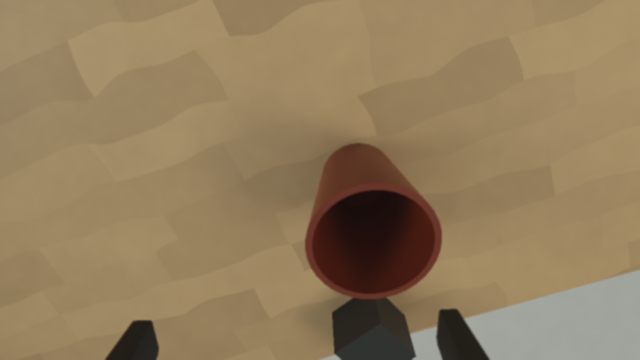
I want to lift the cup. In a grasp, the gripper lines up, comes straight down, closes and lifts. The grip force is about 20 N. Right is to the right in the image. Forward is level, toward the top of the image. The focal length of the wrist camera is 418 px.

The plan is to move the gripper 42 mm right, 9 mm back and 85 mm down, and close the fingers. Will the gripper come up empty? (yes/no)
no

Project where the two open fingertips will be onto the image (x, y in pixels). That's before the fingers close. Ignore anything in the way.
[290, 227] and [470, 220]
